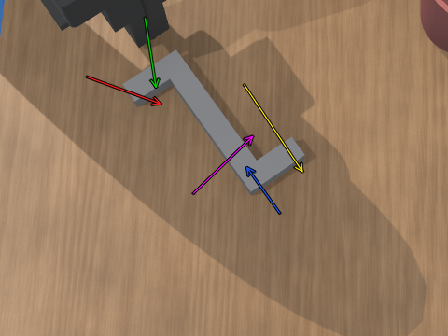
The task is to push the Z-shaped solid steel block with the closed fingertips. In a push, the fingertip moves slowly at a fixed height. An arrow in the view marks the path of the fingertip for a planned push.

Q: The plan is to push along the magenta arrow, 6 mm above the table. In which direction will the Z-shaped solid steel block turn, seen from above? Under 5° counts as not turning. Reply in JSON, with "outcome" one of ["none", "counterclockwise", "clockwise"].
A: {"outcome": "counterclockwise"}
